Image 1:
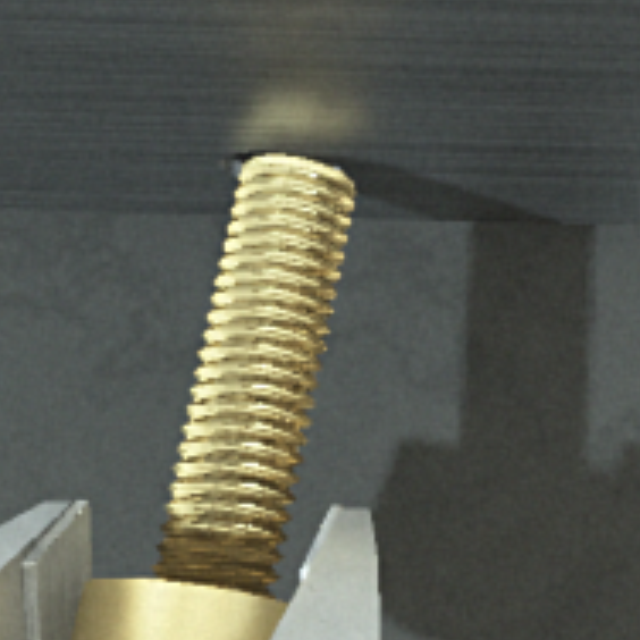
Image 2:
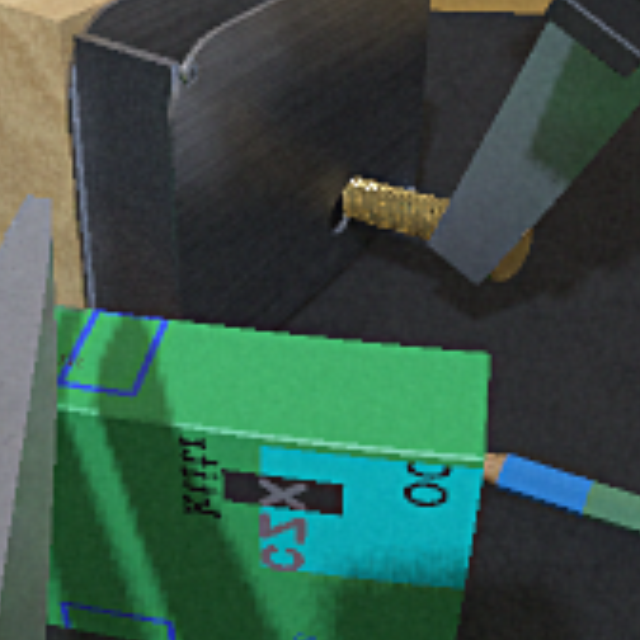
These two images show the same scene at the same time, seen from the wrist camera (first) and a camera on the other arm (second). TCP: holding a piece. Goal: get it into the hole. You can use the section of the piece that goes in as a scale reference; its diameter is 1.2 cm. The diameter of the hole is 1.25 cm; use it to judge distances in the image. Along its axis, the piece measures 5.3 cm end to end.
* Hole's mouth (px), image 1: [281, 168]
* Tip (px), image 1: [300, 178]
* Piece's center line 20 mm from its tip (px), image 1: [260, 363]
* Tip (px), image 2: [353, 197]
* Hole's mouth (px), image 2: [341, 213]
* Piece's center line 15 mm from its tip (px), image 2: [396, 209]
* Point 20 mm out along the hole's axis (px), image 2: [402, 234]
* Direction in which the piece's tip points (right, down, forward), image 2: [-0.77, -0.14, 0.63]
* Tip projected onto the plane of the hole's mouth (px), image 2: [346, 195]
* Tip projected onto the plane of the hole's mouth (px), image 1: [301, 156]
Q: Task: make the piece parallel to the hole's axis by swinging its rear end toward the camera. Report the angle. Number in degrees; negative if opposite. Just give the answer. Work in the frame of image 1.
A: -6
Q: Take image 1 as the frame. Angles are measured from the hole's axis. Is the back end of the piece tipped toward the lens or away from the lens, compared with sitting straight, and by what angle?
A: Toward the lens, 6°
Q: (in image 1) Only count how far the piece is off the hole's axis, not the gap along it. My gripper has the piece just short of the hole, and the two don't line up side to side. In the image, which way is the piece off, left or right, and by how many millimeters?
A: Right, 2.0 mm
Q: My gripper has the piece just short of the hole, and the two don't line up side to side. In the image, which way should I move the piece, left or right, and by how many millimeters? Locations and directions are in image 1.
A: Left, 2.0 mm
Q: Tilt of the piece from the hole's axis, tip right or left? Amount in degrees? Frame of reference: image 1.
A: 7° right
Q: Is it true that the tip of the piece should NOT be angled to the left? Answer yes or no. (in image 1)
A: no
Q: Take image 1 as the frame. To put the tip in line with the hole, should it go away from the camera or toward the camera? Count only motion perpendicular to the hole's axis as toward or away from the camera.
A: Away
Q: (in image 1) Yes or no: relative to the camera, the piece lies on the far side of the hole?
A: No
